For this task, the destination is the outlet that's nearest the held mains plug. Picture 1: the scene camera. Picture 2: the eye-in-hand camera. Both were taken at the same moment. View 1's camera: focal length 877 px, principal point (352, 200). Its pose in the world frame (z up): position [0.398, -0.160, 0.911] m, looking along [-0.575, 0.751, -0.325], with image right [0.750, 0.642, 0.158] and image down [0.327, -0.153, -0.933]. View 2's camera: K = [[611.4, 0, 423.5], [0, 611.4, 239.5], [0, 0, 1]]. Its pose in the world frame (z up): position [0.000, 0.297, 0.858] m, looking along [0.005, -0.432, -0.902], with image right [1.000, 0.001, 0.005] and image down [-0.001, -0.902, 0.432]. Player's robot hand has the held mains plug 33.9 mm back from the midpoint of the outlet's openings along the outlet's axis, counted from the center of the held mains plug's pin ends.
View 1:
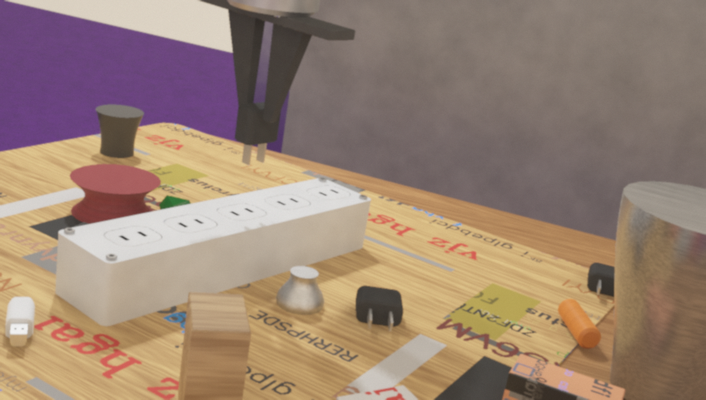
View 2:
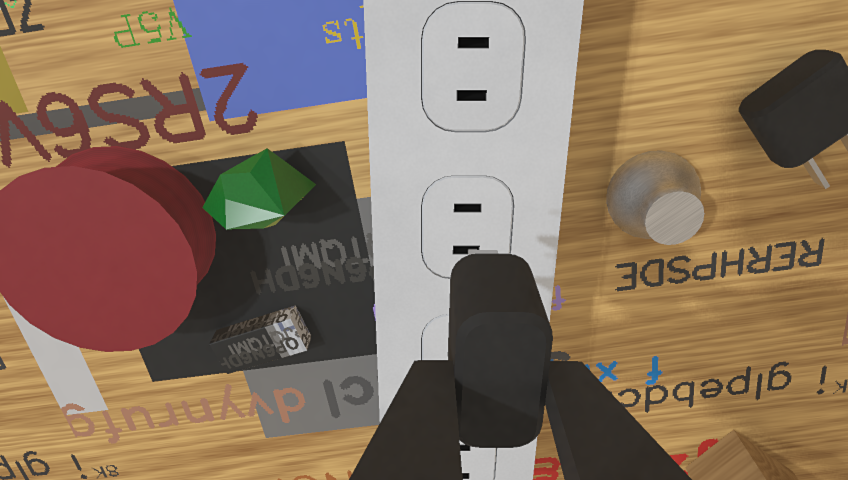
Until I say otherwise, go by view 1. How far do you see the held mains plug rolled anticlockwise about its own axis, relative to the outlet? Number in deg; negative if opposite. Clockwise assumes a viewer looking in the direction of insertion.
-1

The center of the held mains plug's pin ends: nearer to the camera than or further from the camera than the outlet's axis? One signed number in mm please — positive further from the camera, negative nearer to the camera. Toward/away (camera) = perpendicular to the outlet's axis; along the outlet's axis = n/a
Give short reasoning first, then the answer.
View 1: leading end at (252, 162), outlet at (241, 211)
View 2: leading end at (481, 277), outlet at (466, 229)
Let g be the gap along the axis, d the offset away from view 1's camera, and s the offset to the right in view 1
s ≈ 3.1 mm
In view 1 it looks 32.4 mm out along the axis: 0.94 g + 0.35 d = 32.4
In view 2 it looks 11.1 mm out along the axis: 0.42 g - 0.75 d - 0.51 s = 11.1
Solving: g = 33.7 mm, d = 2.0 mm
Answer: 2.0
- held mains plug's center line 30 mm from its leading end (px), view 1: (258, 118)
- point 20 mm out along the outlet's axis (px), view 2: (472, 263)
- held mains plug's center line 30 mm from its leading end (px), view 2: (496, 358)
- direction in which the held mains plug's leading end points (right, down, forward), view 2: [-0.01, -0.43, 0.90]
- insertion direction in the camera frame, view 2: [-0.01, -0.43, 0.90]
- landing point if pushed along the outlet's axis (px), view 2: (470, 217)
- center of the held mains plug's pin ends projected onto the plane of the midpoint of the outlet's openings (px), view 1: (246, 211)

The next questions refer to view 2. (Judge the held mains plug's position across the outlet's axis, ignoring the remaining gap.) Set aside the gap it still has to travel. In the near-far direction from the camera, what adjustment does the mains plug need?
Move it farther from the camera.

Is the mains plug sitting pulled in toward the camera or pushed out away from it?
Pulled in toward the camera, 3.4 mm.
